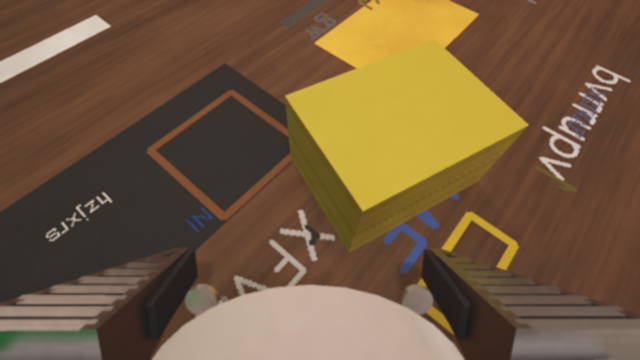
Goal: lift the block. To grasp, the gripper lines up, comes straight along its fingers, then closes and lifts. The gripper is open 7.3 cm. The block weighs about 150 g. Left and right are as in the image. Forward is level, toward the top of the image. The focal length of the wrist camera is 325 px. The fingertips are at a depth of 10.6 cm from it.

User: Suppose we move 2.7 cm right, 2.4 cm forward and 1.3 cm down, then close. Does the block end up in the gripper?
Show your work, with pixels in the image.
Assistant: Open fingertips: (286, 211) and (468, 212)
Their height above the table: 1.5 cm
Way in: clear.
The fingers overlap it by 2.1 cm from their tips.
They meet a corner or a slope.
That's too steep for friction to hold.
Answer: No
